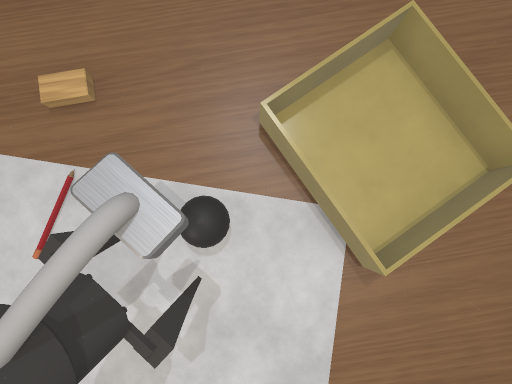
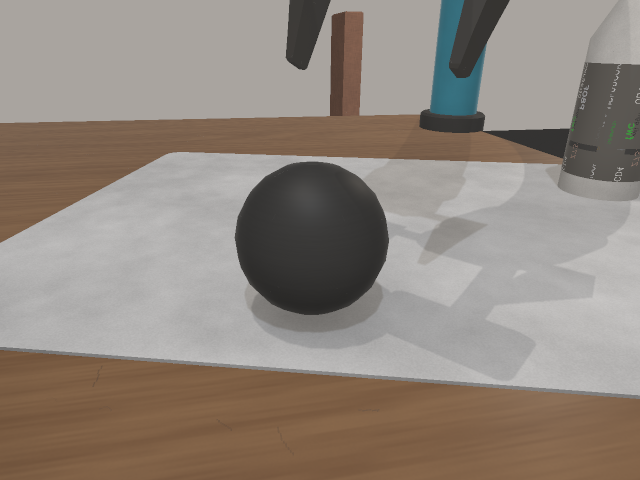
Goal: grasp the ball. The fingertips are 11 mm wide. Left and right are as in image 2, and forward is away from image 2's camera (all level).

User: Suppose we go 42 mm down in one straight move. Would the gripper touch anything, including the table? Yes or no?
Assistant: No
